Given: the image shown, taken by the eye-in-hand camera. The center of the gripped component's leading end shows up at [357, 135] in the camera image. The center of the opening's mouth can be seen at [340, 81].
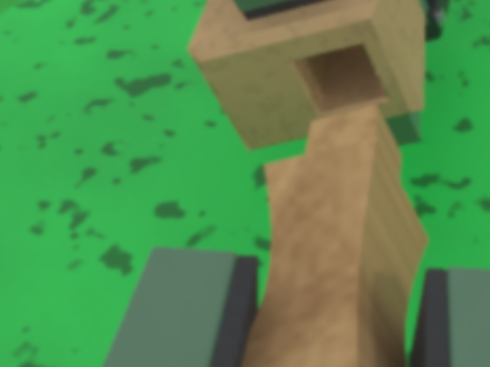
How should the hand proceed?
Shift the gripped component 3.7 mm left and 1.1 mm toward the camera. Then slide it straight in.
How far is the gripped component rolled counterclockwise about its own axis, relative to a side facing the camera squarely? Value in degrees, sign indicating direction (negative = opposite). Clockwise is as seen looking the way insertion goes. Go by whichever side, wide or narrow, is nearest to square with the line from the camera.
25.6
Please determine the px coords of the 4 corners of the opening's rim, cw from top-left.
[293, 63], [362, 45], [386, 99], [320, 115]
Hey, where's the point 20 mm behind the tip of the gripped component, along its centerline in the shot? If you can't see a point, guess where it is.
[345, 243]
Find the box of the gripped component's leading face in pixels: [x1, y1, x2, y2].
[313, 104, 399, 165]
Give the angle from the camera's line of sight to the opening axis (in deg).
41.3
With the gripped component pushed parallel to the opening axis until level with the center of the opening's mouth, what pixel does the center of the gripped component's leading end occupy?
[362, 88]
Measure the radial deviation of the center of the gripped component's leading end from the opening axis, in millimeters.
3.8
